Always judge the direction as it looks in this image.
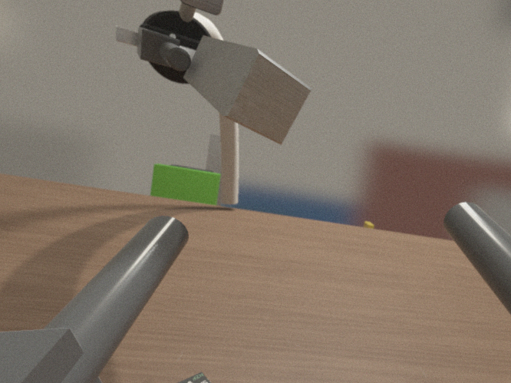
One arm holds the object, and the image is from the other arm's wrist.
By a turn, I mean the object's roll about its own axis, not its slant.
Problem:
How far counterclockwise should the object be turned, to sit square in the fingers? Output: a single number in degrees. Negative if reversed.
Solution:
17
